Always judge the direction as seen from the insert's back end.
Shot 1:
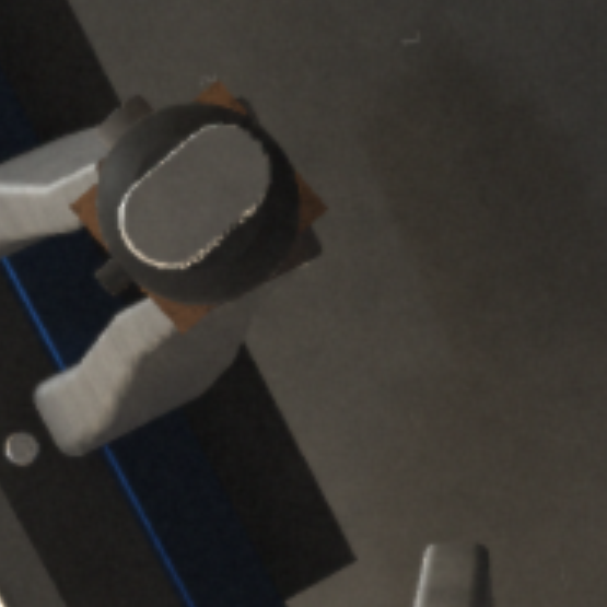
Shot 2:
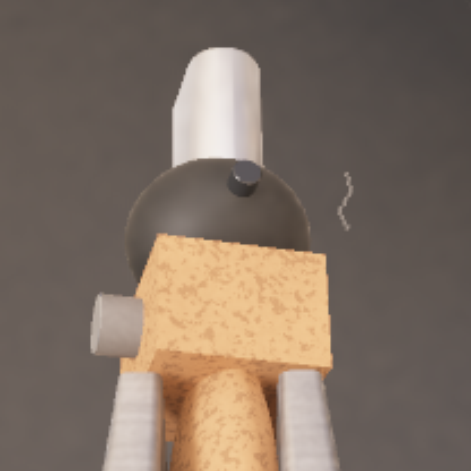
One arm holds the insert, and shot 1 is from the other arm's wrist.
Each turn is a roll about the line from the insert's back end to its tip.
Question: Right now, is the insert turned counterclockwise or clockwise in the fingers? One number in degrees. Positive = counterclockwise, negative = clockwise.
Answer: -14.3

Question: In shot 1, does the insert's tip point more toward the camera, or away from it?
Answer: toward

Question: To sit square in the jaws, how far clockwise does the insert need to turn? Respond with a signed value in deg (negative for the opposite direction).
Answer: -14.3
